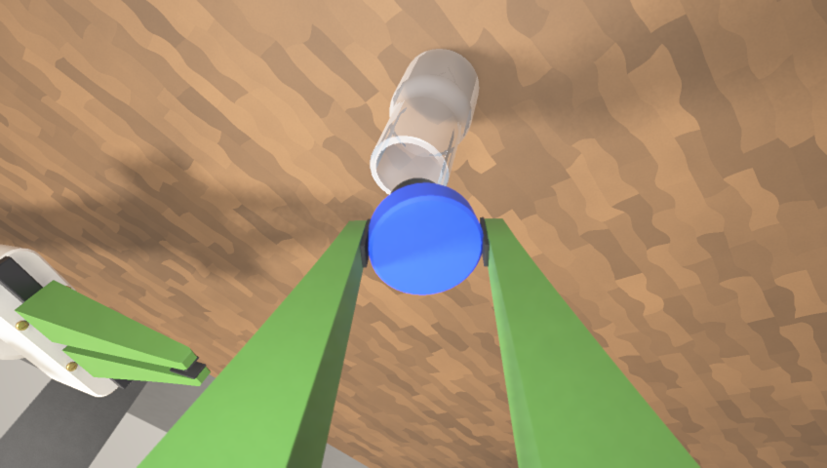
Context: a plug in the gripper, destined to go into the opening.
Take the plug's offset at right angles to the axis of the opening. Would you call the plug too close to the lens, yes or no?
No
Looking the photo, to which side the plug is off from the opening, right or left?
Right
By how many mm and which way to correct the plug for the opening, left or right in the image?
6.6 mm left
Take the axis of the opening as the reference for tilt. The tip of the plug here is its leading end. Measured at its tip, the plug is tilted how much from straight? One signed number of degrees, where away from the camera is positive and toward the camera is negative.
+20°
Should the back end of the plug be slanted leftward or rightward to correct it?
It should be slanted leftward.
